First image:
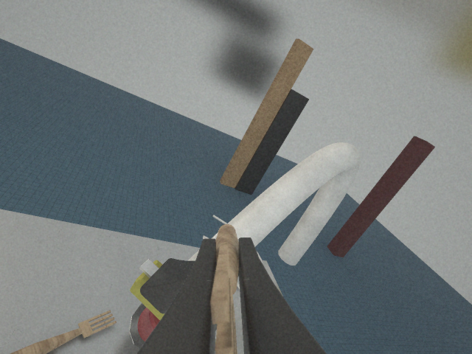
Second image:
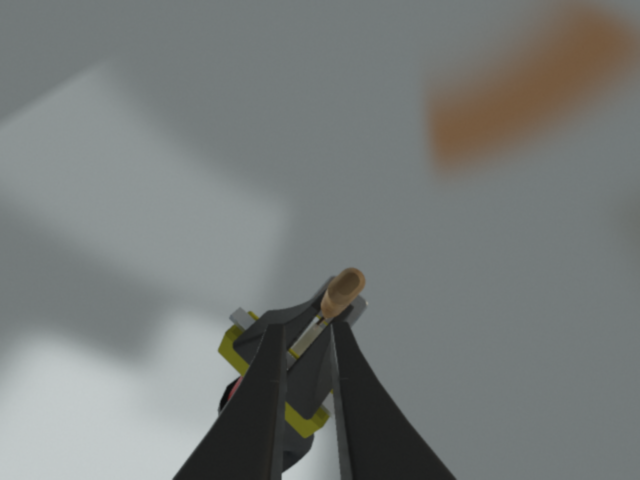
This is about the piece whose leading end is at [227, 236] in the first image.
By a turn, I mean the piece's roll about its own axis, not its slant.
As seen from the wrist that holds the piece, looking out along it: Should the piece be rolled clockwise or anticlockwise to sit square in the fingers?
Clockwise
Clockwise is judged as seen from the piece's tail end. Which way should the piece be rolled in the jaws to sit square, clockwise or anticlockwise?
Clockwise
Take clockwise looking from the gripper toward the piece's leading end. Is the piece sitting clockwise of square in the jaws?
No
